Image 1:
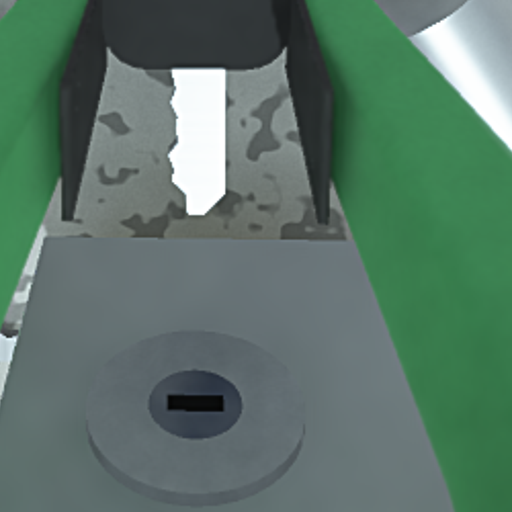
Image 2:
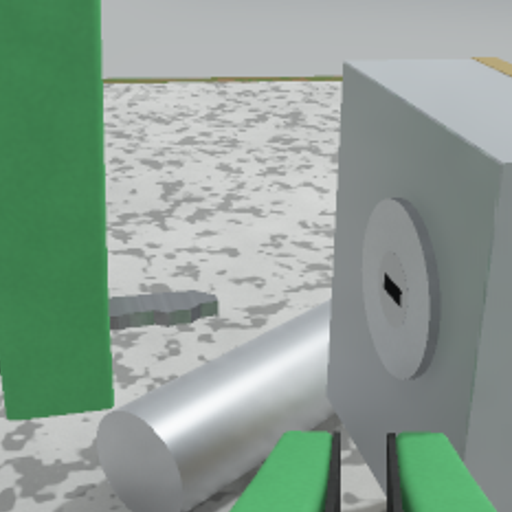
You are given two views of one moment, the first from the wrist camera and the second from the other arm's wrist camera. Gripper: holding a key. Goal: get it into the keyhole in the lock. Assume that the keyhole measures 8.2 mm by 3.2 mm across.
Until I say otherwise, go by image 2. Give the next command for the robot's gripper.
It's lined up and straight, so slide it straight in.
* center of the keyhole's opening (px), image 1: (195, 403)
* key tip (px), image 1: (196, 208)
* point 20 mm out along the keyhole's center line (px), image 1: (196, 278)
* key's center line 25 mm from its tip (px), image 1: (196, 37)
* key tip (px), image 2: (217, 305)
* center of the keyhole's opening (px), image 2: (392, 289)
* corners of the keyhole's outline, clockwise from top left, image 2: (385, 272), (402, 291), (400, 308), (383, 288)
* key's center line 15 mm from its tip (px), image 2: (124, 313)
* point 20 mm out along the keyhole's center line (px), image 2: (281, 300)
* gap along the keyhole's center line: 30.9 mm
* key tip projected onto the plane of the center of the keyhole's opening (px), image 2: (392, 288)
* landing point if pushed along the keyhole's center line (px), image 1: (195, 404)
